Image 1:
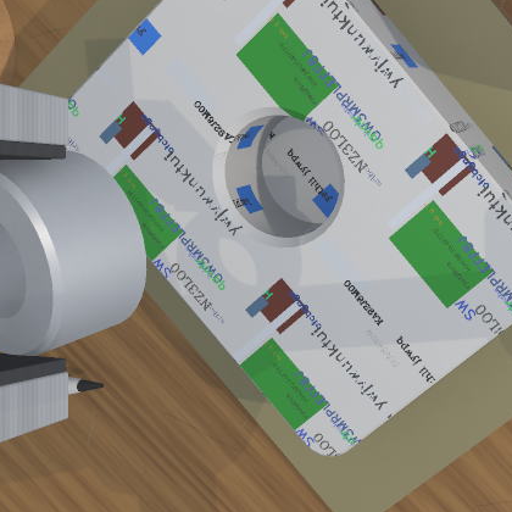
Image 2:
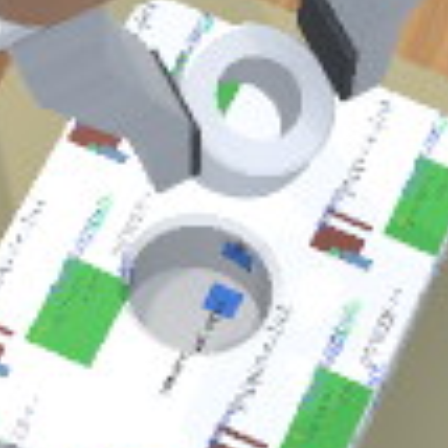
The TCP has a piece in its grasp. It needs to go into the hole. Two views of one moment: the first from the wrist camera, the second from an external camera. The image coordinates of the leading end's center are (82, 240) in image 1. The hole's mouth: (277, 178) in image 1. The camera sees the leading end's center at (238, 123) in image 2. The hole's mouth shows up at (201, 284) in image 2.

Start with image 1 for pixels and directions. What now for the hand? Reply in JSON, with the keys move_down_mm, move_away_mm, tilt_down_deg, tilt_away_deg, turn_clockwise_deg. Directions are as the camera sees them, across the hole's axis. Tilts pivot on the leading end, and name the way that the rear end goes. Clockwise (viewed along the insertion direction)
{"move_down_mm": -0.9, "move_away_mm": -1.1, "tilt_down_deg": 1, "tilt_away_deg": -16, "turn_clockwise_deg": 0}
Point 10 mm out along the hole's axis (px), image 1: (255, 184)
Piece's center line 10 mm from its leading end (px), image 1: (18, 257)
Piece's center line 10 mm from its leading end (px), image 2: (253, 105)
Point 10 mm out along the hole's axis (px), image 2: (205, 259)
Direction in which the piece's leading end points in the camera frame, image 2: [-0.24, 0.34, 0.91]
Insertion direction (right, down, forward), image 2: [-0.08, 0.55, 0.83]
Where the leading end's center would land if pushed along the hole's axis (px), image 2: (208, 285)
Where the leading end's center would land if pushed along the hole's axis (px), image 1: (274, 183)
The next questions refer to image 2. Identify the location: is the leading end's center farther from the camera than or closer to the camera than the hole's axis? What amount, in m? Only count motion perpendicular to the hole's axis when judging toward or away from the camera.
0.0000 m
